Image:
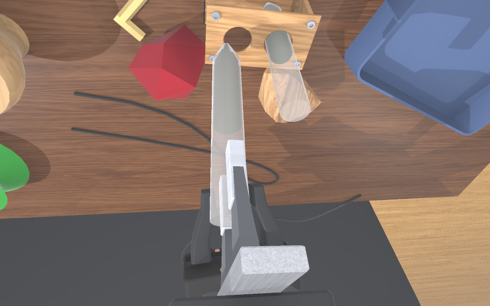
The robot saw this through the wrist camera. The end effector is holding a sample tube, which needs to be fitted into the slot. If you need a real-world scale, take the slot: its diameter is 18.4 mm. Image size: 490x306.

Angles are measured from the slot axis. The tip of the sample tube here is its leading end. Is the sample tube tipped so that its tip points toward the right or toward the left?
Its tip points toward the right.

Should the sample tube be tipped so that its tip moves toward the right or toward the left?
Its tip should move toward the left.

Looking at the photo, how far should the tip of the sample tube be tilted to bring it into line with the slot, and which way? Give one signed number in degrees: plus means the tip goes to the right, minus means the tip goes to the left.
-2°

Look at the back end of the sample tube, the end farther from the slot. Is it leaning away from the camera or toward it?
Away

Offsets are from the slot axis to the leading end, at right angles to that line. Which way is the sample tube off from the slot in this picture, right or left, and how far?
Left, 7.8 mm

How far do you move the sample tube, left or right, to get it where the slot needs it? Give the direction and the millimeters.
7.8 mm right

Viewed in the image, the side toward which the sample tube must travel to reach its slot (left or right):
Right

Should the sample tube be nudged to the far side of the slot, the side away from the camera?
Yes

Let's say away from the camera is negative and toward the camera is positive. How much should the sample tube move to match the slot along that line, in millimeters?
-2.0 mm

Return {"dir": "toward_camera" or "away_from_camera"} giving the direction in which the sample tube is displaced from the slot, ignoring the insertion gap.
{"dir": "toward_camera"}
